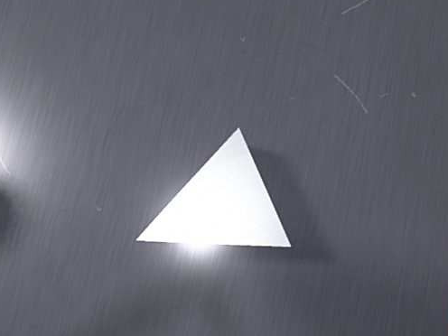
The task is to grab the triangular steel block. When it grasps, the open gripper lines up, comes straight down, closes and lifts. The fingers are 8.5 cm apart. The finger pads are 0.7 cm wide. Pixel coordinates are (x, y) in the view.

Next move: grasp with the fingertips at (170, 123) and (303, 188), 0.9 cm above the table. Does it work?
No.
